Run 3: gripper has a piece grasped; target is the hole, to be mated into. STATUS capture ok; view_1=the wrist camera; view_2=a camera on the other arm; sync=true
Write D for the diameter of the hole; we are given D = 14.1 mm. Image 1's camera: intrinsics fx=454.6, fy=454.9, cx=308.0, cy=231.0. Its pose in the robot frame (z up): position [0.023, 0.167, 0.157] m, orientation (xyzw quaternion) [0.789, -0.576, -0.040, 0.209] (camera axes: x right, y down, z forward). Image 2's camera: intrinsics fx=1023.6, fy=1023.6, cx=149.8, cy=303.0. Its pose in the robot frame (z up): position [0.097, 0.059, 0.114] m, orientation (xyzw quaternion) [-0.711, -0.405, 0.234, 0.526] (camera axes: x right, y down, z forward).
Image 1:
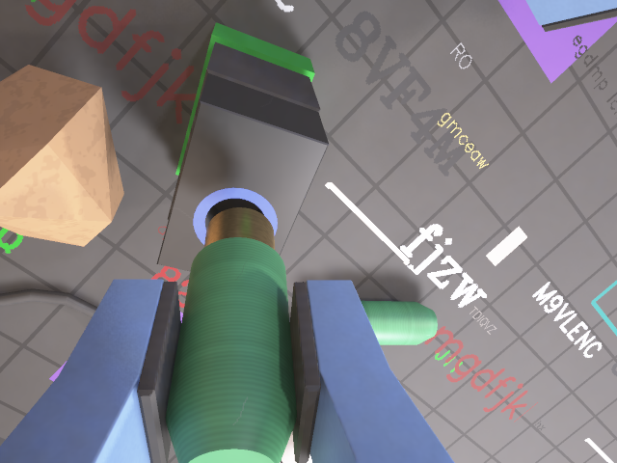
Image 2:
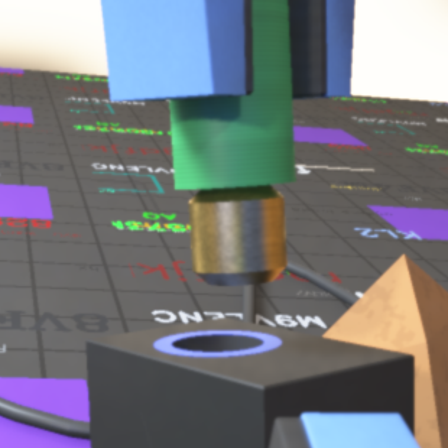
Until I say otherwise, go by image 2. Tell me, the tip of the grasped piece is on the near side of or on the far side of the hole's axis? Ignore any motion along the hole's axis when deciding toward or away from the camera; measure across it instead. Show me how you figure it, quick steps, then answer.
Image 2: tip at (240, 281), hole at (217, 343)
Image 1: tip at (240, 229), hole at (235, 224)
Let g be the gap along the axis, d the offset away from image 2's camera, and s the offset to the right in image 2
s ≈ 3.6 mm
In image 2 it looks 8.9 mm out along the axis: 0.98 g + 0.2 d = 8.9
In image 1 it looks 1.1 mm across the axis (right is positive): -0.79 d - 0.61 s = 1.1
Solving: g = 9.9 mm, d = -4.2 mm
So: near side
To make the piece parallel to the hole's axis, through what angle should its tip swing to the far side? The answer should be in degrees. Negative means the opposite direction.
+1
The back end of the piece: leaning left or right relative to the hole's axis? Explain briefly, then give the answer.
Tip at (240, 281)
20 mm back along its center line: (232, 143)
If it were straight, that would be at (237, 143)
The difference has a component of 4.5 px left
At about 7.01 px/mm, that's 4.5 / 7.01 = 0.6 mm
Its back end leans asin(0.6 / 20) = 2° that way, so its tip points right
So: left
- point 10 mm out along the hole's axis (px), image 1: (234, 249)
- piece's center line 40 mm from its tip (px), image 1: (233, 400)
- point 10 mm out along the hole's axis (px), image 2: (215, 277)
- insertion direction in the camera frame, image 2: [0.04, 0.99, 0.16]
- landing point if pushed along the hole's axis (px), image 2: (241, 348)
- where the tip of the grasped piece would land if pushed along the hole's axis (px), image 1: (241, 204)
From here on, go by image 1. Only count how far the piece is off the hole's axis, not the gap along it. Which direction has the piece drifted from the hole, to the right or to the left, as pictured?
It has drifted to the right.
